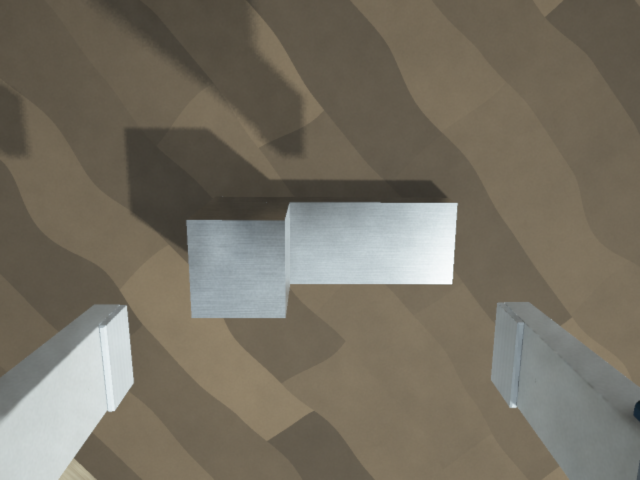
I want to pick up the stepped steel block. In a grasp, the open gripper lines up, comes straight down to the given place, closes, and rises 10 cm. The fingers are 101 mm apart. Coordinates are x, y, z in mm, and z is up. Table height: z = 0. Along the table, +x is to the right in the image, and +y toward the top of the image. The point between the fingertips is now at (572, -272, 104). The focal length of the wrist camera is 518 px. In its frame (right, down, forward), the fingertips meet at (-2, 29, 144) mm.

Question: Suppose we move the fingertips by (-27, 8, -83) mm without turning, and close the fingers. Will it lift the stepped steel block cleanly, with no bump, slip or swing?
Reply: Yes.

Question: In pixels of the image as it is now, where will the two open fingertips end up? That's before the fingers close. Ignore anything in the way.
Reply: (132, 244) and (367, 243)

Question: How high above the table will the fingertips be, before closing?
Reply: 20 mm

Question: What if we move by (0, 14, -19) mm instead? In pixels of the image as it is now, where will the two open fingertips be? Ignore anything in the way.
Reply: (148, 276) and (475, 274)

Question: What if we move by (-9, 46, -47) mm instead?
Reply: (141, 163) and (432, 162)

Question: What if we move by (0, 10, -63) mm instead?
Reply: (183, 251) and (440, 250)
